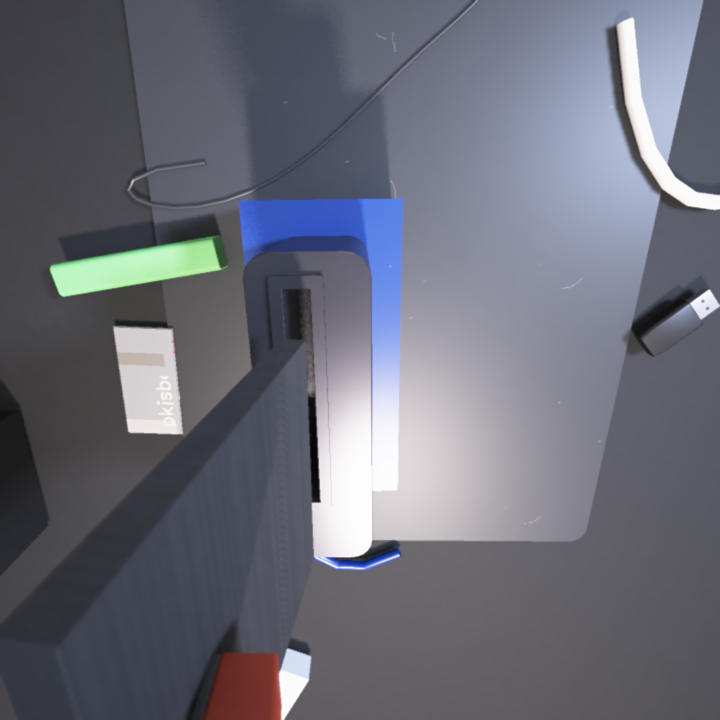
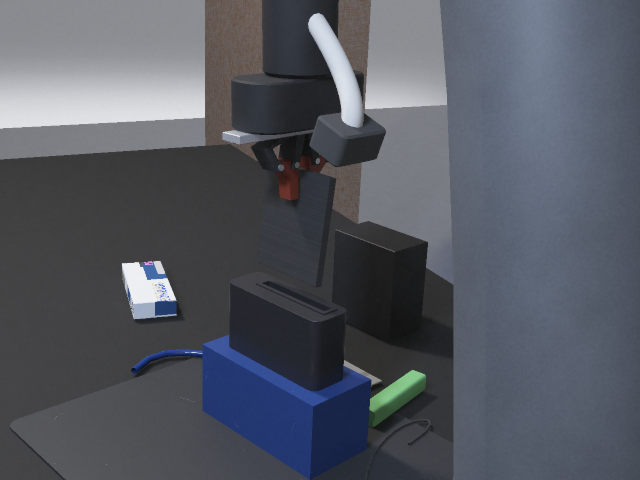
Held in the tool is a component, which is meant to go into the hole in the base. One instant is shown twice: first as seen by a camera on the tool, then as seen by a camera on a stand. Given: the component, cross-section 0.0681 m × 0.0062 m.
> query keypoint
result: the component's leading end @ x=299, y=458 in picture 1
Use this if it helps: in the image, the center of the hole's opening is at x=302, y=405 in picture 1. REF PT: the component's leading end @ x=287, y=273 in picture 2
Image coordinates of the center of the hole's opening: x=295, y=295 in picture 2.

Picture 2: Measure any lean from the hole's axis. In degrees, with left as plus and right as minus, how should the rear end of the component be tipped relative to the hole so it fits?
+5.2°
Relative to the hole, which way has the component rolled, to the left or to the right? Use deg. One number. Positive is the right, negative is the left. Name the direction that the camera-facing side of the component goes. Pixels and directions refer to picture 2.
-0.9
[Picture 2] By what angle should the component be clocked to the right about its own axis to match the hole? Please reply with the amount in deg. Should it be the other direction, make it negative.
+0.9
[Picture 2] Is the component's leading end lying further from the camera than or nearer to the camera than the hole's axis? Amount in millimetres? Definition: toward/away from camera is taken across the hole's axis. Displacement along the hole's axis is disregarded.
Further, 6 mm
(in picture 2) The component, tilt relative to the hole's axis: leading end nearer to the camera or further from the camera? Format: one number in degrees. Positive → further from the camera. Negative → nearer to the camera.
-5.2
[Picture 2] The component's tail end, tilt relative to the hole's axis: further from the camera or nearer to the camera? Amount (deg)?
Further, 5.2°
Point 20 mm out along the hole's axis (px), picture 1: x=293, y=438
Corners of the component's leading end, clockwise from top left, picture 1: x=281, y=338, x=305, y=339, x=314, y=557, x=293, y=555
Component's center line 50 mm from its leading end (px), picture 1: x=225, y=616
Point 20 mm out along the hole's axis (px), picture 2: x=296, y=270
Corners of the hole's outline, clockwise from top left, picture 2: x=261, y=282, x=269, y=280, x=331, y=308, x=323, y=311
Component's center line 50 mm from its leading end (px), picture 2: x=295, y=210
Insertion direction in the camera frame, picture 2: [-0.04, 0.94, 0.33]
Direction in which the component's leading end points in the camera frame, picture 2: [-0.13, 0.96, 0.24]
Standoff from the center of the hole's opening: 15 mm
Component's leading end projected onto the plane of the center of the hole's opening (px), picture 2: x=287, y=291
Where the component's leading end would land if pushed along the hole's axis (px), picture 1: x=305, y=431
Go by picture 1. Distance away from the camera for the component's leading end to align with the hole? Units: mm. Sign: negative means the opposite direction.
-9
